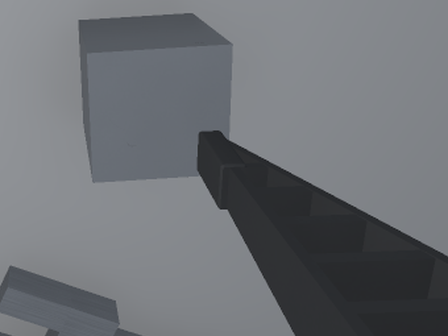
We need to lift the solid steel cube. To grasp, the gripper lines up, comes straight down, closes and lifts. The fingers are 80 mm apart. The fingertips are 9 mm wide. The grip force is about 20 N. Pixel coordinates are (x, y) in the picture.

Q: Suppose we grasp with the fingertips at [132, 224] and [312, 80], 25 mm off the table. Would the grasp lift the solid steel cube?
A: No.
